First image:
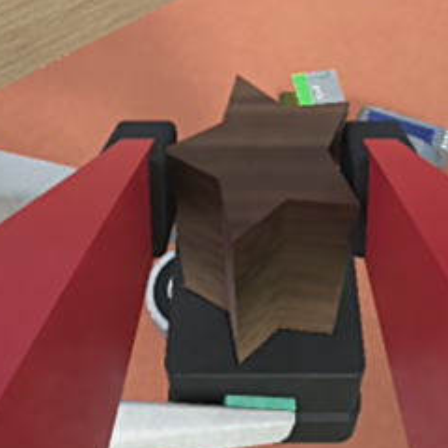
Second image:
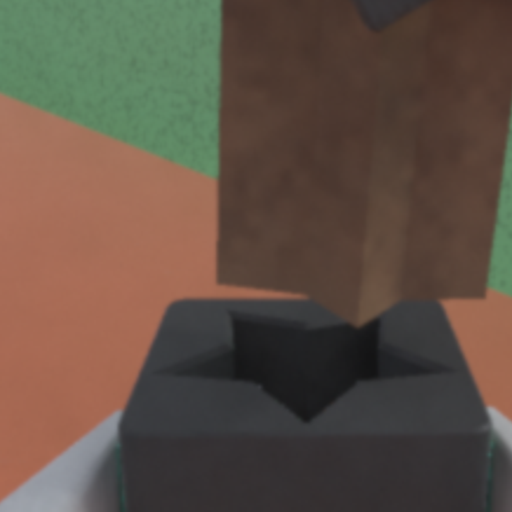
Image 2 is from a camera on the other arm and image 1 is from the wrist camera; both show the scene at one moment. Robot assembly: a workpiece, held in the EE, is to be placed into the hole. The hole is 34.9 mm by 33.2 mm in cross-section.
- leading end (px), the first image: [265, 287]
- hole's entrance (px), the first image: [264, 286]
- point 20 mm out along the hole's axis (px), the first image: [265, 240]
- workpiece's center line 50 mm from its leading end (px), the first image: [268, 152]
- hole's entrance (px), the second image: [306, 352]
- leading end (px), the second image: [349, 278]
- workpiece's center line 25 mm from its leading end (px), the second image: [366, 70]
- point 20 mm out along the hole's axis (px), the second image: [305, 200]
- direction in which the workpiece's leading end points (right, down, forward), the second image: [-0.07, 0.92, 0.38]
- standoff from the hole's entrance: 10 mm
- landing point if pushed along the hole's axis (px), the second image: [348, 352]
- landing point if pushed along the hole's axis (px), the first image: [264, 309]

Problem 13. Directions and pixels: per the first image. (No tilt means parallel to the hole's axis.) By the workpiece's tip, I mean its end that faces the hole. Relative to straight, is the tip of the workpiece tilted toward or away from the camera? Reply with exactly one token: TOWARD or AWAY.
AWAY

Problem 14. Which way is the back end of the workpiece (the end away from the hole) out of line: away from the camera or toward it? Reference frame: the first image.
Toward it

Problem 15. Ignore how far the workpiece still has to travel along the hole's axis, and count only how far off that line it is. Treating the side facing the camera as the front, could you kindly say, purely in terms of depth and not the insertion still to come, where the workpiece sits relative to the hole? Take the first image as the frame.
In front of it

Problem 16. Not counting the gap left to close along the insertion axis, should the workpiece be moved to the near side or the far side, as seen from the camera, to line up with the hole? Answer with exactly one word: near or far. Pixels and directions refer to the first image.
far

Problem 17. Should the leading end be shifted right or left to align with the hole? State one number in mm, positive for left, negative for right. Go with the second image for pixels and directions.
5

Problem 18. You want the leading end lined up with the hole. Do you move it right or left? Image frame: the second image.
left
